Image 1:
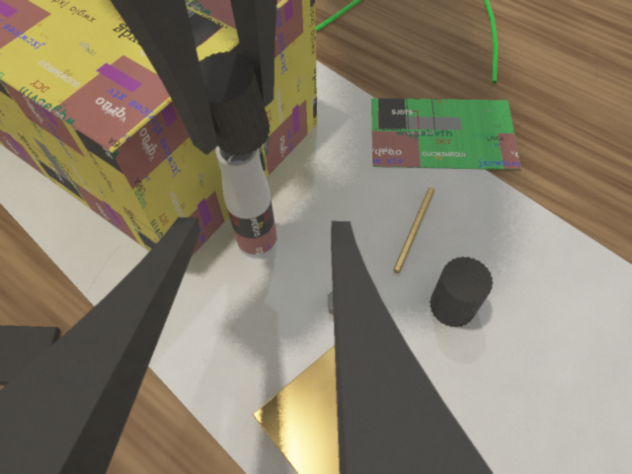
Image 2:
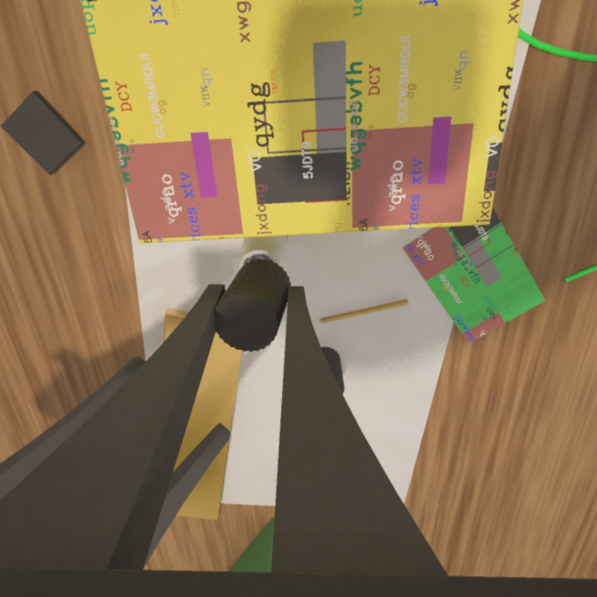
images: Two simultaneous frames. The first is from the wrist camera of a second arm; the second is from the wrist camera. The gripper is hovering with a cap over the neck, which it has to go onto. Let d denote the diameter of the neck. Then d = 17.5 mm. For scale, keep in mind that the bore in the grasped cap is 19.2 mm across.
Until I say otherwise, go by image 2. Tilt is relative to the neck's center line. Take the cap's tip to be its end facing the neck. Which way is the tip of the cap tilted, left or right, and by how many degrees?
Right, 7 degrees
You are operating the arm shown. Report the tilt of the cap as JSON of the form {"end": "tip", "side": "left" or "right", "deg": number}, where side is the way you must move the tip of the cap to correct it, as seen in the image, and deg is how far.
{"end": "tip", "side": "left", "deg": 7}
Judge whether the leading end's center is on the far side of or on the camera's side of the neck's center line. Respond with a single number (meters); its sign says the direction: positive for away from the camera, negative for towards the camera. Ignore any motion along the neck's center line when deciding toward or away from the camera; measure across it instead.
0.0018
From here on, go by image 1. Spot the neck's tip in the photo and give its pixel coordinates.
(236, 149)
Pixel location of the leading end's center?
(241, 131)
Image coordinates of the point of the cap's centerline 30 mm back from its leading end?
(221, 79)
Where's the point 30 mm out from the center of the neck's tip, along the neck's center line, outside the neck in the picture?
(225, 96)
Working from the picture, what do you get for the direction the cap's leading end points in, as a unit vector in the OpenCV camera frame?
[0.10, 0.42, 0.90]
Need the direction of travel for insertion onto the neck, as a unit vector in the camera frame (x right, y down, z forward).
[0.01, 0.50, 0.87]
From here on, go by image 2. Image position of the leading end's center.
(263, 285)
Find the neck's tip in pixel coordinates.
(259, 269)
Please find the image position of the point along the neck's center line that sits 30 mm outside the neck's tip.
(252, 302)
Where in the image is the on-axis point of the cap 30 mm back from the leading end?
(246, 321)
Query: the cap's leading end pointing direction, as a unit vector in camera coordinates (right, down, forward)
[0.13, -0.45, 0.89]
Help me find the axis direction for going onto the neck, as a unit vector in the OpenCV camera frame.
[0.00, -0.46, 0.89]
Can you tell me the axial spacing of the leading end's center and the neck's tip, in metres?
0.0104 m
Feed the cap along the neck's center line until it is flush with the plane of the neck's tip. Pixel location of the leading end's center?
(265, 274)
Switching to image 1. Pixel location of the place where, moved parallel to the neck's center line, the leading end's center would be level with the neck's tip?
(245, 148)
